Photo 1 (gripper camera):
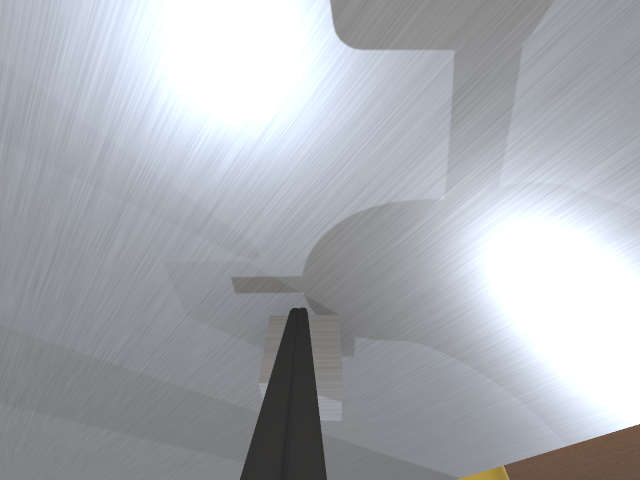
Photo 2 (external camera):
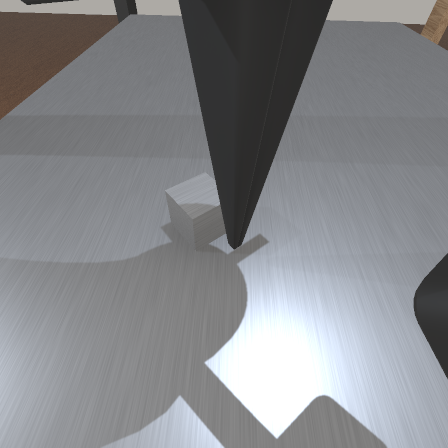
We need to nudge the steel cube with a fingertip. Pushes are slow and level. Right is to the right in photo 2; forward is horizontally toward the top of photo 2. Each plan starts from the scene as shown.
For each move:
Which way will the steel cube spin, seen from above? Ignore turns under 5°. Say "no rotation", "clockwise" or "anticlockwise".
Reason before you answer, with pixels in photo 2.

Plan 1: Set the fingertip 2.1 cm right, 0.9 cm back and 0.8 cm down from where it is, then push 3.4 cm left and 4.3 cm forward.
Center of mass: [200, 211]
Path: [269, 264] to [214, 213]
Looking along the push, its line passes 1.1 cm right of the center of mass.
Pushing on the right turns it counterclockwise.
Answer: anticlockwise

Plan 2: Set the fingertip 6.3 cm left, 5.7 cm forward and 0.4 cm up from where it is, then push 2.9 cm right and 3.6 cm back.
Center of mass: [200, 211]
Path: [147, 178] to [181, 214]
Looking along the push, its line passes 1.4 cm right of the center of mass.
Pushing on the right turns it counterclockwise.
Answer: anticlockwise

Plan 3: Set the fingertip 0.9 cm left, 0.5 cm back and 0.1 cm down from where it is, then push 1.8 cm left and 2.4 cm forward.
Center of mass: [200, 211]
Path: [220, 253] to [194, 223]
Looking along the push, its line passes 0.9 cm left of the center of mass.
Pushing on the left turns it clockwise.
Answer: clockwise

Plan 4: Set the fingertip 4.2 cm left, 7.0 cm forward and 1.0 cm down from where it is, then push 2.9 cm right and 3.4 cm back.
Center of mass: [200, 211]
Path: [180, 183] to [215, 213]
Looking along the push, its line passes 1.3 cm left of the center of mass.
Pushing on the left turns it clockwise.
Answer: clockwise

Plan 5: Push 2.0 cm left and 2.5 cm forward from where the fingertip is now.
Center of mass: [200, 211]
Path: [234, 245] to [204, 215]
The line of the push goes through the center of mass.
That leaves almost no lever to turn it.
Answer: no rotation

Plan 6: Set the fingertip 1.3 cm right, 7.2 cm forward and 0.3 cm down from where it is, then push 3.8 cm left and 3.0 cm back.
Center of mass: [200, 211]
Path: [247, 176] to [197, 201]
Looking along the push, its line passes 1.2 cm right of the center of mass.
Pushing on the right turns it counterclockwise.
Answer: anticlockwise
